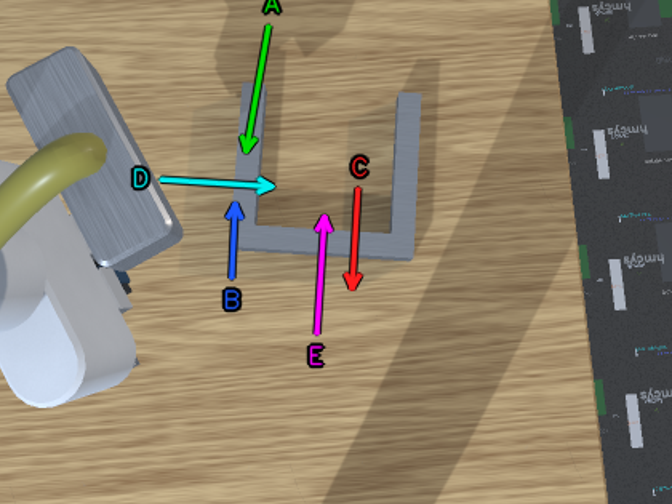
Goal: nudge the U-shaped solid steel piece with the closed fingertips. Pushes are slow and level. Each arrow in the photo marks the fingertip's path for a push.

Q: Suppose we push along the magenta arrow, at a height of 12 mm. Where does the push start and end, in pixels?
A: From (317, 333) to (324, 217)

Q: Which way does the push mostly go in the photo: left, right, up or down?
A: up

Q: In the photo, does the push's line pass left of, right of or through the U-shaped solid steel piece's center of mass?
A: Through it

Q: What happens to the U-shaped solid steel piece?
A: It slides along with almost no turn.
